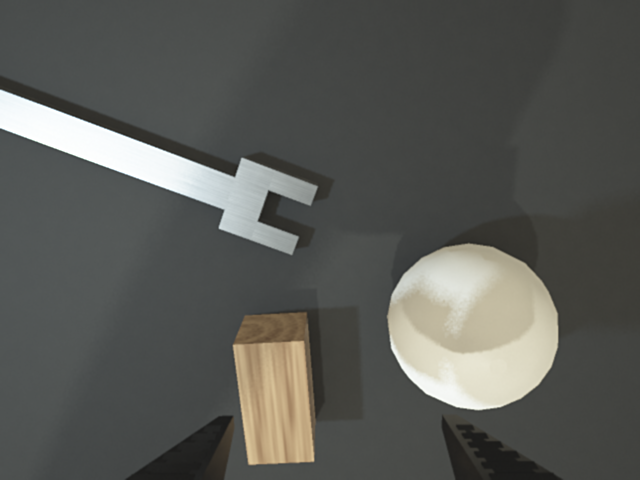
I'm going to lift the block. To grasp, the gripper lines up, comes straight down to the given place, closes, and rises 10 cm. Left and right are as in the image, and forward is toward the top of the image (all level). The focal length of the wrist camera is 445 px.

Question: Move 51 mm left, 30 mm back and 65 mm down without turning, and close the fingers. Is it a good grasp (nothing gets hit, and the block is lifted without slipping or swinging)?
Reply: No.
